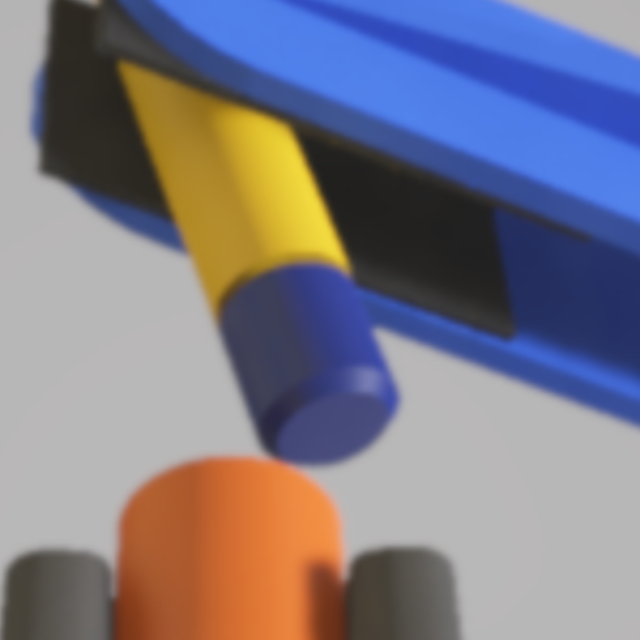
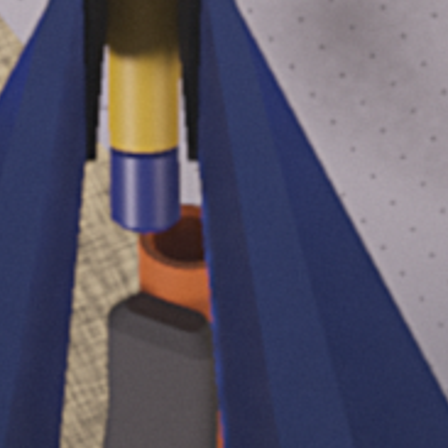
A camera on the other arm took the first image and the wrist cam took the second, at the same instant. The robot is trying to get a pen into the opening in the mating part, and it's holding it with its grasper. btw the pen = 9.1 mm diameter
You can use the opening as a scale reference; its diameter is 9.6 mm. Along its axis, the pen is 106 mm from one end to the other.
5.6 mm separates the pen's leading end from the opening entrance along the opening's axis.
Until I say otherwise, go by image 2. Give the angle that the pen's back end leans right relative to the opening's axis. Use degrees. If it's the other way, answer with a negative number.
-1.3

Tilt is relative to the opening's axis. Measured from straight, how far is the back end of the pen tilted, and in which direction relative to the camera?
17.6°, away from the camera

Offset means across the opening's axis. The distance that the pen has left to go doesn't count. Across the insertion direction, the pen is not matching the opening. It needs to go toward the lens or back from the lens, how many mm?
Back from the lens, 4.5 mm.
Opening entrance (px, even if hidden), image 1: (229, 535)
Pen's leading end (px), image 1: (333, 430)
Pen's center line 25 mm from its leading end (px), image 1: (221, 145)
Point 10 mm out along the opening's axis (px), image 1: (228, 419)
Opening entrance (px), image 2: (187, 235)
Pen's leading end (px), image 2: (145, 222)
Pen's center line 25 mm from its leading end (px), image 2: (142, 27)
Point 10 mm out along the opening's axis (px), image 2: (188, 172)
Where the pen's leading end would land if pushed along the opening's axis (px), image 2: (145, 257)
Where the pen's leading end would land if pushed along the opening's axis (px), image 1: (337, 497)
